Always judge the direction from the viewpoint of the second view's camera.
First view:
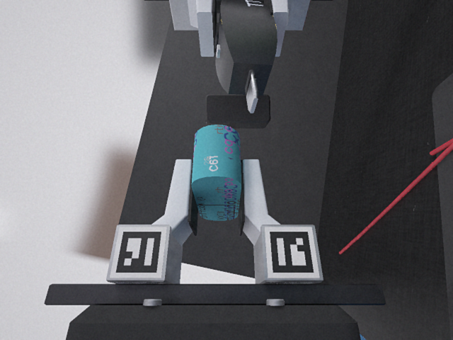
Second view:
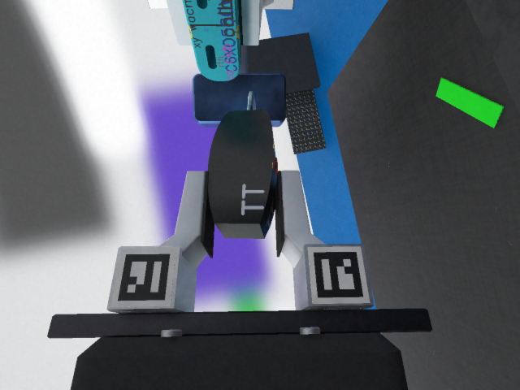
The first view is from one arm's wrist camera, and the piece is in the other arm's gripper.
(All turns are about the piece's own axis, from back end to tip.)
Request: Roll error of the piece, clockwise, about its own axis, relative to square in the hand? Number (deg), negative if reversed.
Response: -7
